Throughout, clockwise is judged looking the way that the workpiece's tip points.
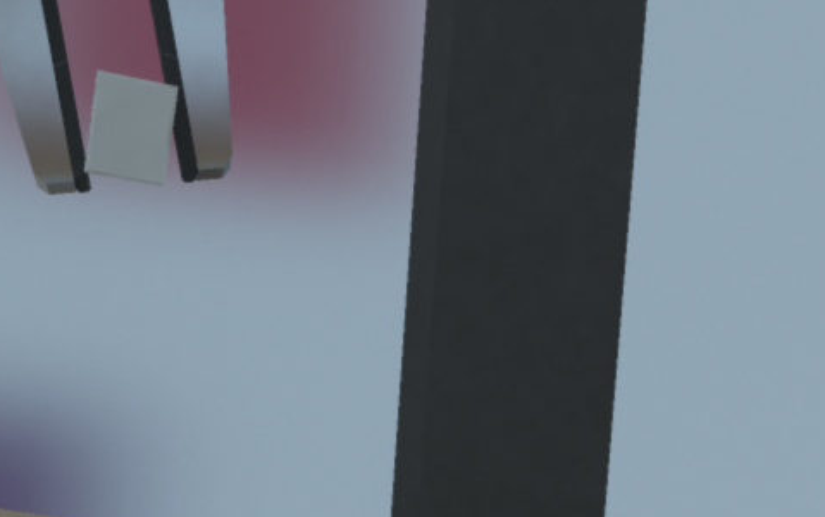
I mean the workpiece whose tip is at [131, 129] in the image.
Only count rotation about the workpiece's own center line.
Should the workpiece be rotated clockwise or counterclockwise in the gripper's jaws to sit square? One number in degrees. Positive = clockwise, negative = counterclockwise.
+17
